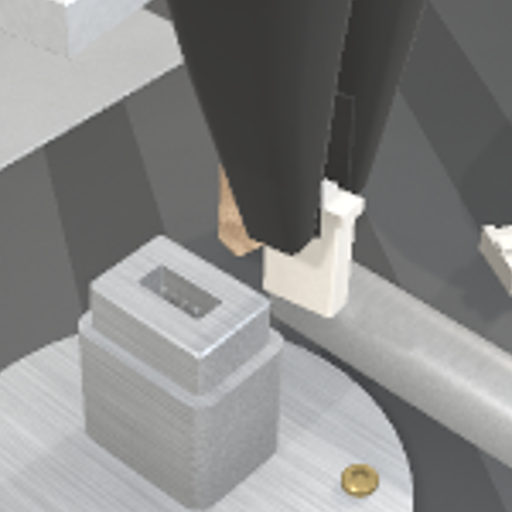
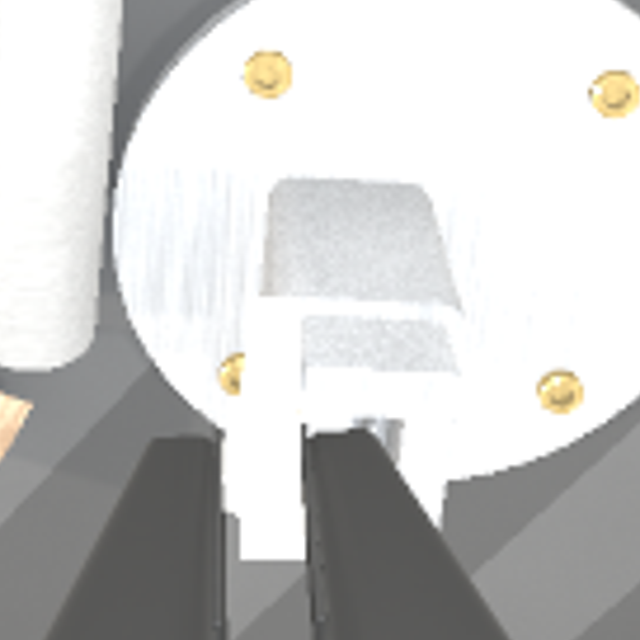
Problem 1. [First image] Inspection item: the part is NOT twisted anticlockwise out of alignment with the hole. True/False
False

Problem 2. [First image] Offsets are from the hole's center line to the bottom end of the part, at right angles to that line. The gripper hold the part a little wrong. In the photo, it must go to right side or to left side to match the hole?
Left side

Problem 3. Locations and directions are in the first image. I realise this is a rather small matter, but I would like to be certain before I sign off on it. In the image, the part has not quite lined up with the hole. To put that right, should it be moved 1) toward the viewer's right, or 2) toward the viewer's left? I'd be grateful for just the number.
2

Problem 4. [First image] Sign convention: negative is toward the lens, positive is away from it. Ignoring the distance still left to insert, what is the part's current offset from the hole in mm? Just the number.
-1.1

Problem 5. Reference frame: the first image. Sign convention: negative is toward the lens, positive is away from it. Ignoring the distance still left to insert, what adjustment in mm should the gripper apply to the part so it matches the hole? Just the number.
1.1

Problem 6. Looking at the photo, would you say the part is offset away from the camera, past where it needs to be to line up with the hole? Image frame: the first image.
No
